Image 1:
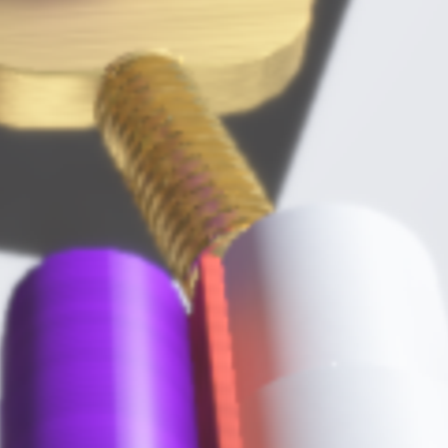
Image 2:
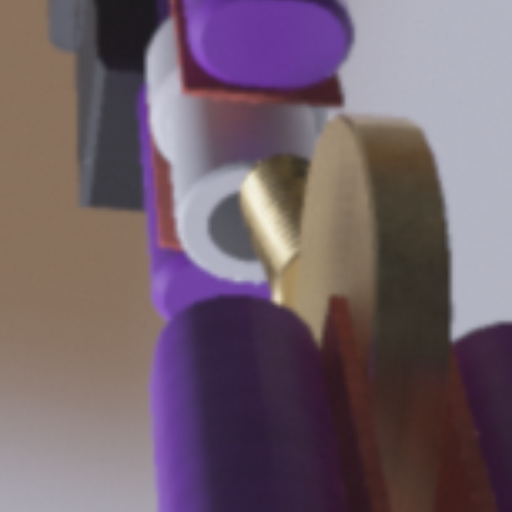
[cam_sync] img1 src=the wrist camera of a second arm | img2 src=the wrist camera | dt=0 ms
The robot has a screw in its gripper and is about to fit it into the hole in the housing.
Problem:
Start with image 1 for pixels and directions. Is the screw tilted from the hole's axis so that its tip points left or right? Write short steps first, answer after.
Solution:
Tip at x=243, y=277
20 mm back along its center line: x=133, y=81
If it were straight, that would be at x=219, y=81
The difference has a component of 84.3 px left
At about 14.0 px/mm, that's 84.3 / 14.0 = 6.0 mm
Its rear end leans asin(6.0 / 20) = 17° that way, so its tip points right
Answer: Right
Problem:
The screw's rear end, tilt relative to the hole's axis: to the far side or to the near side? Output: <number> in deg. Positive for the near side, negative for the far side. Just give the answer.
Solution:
5
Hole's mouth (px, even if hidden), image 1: x=323, y=281
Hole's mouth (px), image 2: x=255, y=225
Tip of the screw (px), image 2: x=285, y=196
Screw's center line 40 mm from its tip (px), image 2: x=391, y=438
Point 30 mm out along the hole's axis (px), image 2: x=298, y=507
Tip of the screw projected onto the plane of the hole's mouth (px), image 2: x=283, y=186
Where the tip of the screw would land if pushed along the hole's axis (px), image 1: x=245, y=292
